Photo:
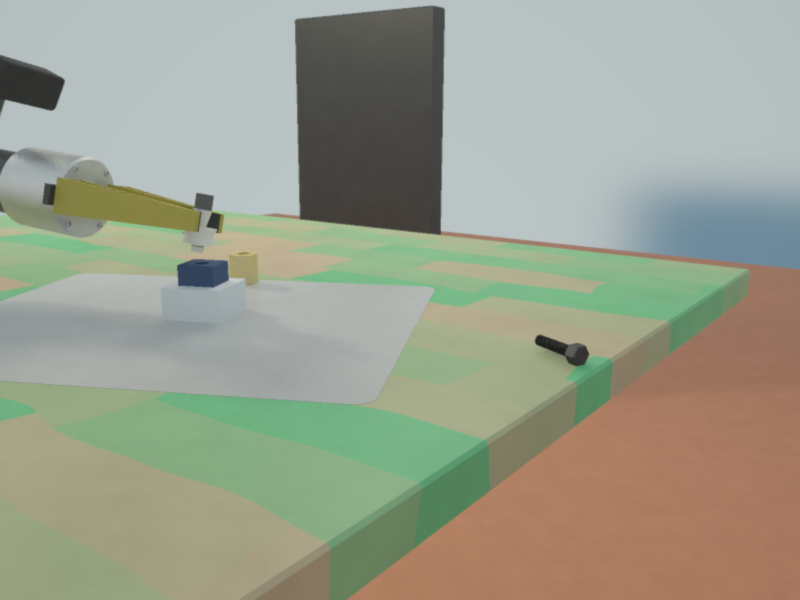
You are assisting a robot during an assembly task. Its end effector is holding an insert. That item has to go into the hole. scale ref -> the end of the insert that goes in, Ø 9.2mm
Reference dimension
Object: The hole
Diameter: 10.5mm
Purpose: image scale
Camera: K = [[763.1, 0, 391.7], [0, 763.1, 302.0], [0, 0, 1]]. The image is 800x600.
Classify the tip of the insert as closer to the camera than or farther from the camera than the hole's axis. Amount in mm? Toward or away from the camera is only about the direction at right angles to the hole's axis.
Hard to tell from this view: probably between 10.0 mm closer and 8.0 mm farther. I'd look again from closer, or from another side.
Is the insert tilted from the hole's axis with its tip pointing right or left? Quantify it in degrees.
11° left
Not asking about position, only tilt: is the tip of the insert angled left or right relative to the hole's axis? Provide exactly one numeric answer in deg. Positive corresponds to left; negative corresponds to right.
11
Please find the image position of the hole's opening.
x=201, y=263
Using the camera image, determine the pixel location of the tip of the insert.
x=196, y=251
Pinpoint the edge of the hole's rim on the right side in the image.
x=208, y=262
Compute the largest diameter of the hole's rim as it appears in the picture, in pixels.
14
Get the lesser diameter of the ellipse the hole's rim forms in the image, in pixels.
2
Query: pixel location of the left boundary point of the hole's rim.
x=194, y=263
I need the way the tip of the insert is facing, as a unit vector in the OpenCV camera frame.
[-0.17, 0.98, 0.12]
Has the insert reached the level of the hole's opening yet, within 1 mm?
no
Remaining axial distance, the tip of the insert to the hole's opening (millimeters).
9.7 mm
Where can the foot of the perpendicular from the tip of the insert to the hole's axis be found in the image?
x=200, y=250
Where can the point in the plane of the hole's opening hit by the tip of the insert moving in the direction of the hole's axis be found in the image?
x=197, y=264
